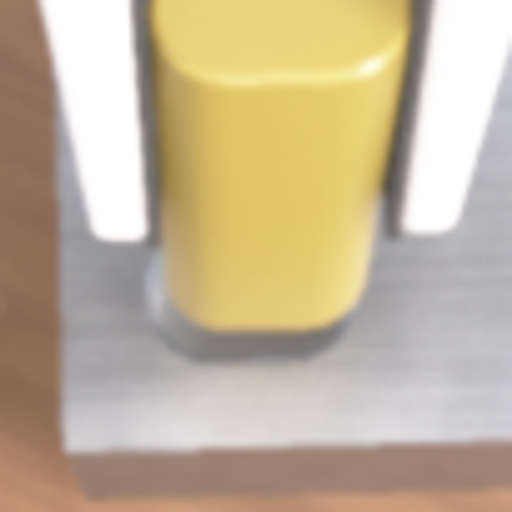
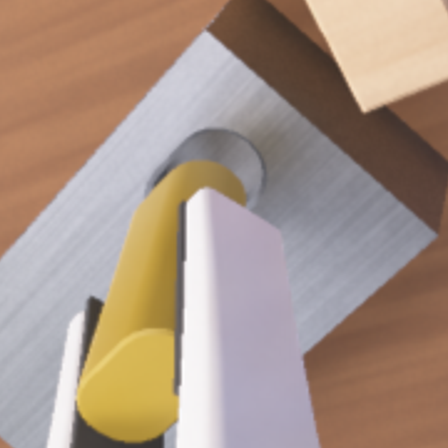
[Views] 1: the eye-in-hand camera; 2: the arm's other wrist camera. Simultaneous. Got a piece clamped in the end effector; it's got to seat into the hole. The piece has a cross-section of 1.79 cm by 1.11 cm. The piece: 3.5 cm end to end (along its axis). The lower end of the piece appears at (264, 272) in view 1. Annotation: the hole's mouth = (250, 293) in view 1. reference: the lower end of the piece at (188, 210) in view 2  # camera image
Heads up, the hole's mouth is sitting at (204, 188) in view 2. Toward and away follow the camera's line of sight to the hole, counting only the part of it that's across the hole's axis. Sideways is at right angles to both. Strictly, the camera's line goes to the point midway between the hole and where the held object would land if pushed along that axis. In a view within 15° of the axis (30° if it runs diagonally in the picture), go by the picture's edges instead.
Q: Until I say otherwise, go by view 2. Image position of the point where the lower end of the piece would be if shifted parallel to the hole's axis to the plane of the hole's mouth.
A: (199, 193)
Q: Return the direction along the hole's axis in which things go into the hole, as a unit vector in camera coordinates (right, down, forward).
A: [0.26, -0.36, 0.90]
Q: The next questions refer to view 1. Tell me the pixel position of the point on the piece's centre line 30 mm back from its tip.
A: (278, 49)
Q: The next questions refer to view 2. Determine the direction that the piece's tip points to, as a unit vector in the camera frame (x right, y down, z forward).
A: [0.13, -0.48, 0.87]
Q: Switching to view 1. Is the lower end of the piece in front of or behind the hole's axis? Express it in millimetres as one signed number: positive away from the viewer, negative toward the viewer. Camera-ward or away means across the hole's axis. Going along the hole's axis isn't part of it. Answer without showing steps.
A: 0.1
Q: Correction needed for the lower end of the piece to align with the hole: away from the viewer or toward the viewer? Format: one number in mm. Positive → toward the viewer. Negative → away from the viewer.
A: 0.1
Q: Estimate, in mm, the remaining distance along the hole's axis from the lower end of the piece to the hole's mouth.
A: 5.3 mm
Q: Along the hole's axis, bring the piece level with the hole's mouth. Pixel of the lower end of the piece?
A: (262, 292)
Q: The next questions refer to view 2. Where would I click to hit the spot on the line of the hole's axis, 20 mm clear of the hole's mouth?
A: (161, 258)
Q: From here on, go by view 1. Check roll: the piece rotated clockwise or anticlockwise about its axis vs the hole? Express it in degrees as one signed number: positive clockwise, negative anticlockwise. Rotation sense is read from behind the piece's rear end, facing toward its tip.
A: 0
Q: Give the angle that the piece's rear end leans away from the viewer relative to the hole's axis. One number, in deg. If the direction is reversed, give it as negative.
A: 10
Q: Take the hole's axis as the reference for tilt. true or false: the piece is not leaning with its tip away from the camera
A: true
